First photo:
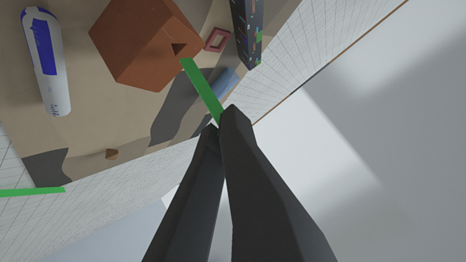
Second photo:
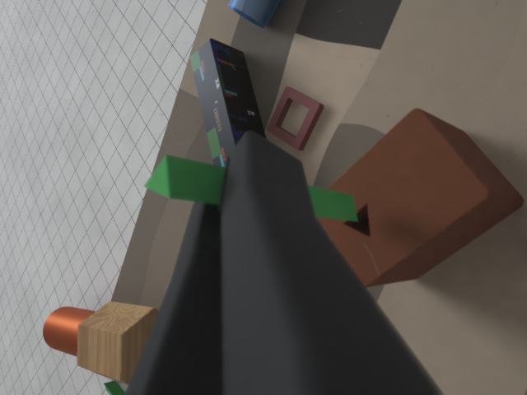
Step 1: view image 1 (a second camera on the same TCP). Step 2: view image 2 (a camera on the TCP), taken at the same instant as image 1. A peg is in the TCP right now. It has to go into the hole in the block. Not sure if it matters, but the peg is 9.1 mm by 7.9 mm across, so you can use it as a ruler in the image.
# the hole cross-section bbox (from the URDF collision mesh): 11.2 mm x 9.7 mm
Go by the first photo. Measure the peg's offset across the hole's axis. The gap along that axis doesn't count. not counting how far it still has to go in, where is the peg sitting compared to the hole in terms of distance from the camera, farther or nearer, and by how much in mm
farther, 4 mm
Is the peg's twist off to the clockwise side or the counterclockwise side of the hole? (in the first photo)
counterclockwise
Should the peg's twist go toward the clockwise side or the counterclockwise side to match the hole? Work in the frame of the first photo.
clockwise
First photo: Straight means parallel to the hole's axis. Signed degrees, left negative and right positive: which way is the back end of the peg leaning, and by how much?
-3°
